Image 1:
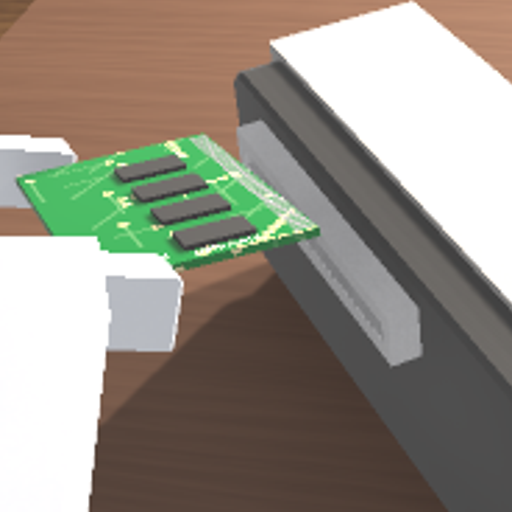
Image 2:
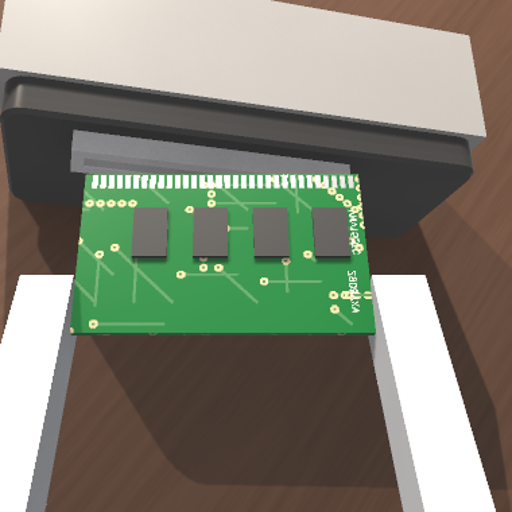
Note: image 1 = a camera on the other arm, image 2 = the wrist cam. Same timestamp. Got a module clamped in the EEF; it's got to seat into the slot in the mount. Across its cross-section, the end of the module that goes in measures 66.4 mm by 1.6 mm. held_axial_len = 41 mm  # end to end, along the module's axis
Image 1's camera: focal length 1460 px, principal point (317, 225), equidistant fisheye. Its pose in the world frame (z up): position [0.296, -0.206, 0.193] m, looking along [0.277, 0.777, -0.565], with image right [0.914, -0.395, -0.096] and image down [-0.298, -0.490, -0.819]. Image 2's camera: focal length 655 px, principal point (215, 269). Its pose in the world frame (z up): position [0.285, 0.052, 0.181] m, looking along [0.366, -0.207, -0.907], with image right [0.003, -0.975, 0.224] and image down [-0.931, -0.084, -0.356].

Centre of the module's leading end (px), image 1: (256, 179)
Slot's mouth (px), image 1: (306, 236)
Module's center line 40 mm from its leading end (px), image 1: (53, 227)
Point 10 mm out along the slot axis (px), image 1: (259, 251)
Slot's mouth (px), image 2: (213, 177)
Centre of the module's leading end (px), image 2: (222, 175)
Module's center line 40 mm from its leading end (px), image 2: (222, 329)
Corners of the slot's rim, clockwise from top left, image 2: (84, 158), (334, 188), (329, 194), (84, 166)
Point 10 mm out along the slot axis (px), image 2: (213, 210)
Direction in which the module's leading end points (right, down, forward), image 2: [0.00, -0.90, 0.43]
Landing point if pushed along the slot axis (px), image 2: (222, 147)
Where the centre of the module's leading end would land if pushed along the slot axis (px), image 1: (296, 166)

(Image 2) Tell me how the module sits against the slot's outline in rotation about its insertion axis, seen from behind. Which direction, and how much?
Counterclockwise, 13 degrees

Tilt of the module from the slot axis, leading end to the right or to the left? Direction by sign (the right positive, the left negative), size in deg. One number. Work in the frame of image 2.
0

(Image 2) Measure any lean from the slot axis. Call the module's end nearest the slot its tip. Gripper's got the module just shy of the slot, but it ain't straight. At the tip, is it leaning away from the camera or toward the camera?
Away

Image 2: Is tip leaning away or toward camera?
away

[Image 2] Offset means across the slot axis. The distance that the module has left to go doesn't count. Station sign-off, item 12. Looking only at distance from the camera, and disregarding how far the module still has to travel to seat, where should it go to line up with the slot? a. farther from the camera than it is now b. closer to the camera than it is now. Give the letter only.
a

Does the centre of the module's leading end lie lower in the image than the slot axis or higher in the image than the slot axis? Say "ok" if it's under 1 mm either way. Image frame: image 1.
Higher

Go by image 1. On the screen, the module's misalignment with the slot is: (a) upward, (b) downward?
(a) upward
